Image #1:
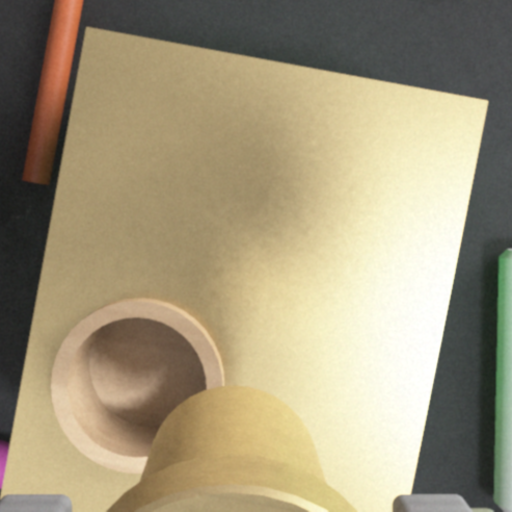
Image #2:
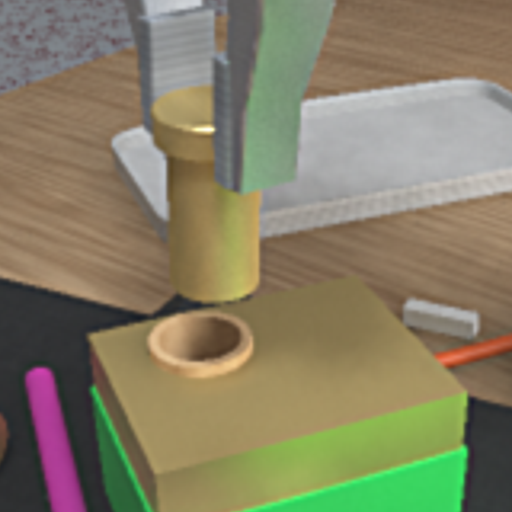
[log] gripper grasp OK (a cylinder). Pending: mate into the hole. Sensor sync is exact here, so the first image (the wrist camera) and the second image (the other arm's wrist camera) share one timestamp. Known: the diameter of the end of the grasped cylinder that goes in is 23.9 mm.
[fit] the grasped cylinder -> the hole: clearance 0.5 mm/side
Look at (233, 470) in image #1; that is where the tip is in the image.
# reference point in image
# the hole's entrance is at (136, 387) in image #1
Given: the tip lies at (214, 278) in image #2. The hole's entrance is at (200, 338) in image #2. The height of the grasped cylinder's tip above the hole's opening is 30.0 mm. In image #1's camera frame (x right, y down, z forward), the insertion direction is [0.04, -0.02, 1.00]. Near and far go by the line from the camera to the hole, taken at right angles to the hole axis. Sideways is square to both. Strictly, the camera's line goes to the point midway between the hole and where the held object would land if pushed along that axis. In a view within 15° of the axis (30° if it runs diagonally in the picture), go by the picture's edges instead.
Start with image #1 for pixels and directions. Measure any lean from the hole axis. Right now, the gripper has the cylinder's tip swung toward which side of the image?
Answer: Left
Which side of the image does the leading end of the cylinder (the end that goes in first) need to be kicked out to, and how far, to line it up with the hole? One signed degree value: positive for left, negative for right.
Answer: -2°
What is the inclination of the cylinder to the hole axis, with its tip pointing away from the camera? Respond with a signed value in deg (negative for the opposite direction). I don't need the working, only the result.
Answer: 2
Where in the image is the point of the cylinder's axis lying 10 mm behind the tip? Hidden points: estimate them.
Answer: (232, 496)
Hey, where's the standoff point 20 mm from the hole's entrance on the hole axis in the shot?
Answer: (115, 420)
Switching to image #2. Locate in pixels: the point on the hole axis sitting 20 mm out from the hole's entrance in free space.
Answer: (196, 279)
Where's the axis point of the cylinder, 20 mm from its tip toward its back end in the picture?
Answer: (213, 212)
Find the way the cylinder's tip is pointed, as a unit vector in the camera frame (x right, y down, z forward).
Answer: [0.03, 0.84, 0.55]
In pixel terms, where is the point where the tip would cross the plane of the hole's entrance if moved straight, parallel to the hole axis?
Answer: (220, 371)
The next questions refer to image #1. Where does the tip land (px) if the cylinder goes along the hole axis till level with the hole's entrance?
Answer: (241, 411)
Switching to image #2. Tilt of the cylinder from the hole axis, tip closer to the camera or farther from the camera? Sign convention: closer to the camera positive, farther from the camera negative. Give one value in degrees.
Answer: -2
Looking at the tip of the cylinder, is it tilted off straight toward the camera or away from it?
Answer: Away
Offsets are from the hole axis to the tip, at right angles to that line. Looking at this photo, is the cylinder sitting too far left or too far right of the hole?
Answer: It's sitting too far right.
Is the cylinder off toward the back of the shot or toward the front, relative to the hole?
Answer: Toward the front
